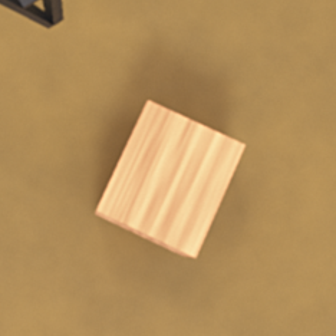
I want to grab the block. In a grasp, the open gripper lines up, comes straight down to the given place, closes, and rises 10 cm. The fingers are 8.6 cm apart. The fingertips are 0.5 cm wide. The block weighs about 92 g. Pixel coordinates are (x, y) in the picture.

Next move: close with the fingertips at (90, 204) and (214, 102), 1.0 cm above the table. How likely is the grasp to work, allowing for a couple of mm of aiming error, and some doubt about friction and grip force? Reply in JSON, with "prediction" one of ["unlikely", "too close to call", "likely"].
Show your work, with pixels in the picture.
Way in: clear.
The fingers overlap it by 4.1 cm from their tips.
They meet a corner or a slope.
That's too steep for friction to hold.
Answer: {"prediction": "unlikely"}
